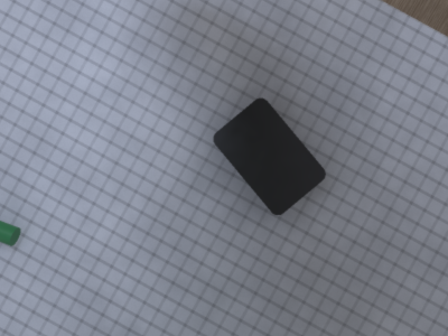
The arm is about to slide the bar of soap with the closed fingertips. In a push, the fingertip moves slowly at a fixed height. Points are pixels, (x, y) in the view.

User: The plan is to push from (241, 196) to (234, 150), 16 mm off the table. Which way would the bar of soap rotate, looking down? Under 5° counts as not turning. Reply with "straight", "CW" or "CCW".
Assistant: CW
